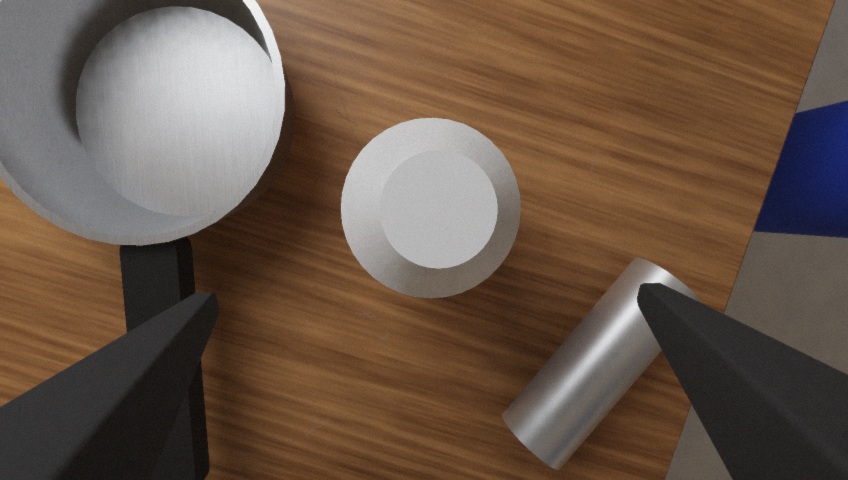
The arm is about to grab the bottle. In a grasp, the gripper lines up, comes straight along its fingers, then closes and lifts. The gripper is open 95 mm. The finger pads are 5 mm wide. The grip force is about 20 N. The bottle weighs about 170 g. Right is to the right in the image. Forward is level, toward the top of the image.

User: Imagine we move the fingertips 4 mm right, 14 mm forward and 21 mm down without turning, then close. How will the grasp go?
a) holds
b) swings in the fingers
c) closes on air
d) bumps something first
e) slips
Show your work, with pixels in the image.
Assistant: Open fingertips: (262, 232) and (617, 225)
Their height above the table: 108 mm
Way in: clear.
The fingers overlap it by 17 mm from their tips.
Width at the pads: 26 mm
Once gripped, the pads press on it about 15° from head-on.
Weight: about 170 g
Center of mass: (427, 208)
The pads can hold that.
Answer: a
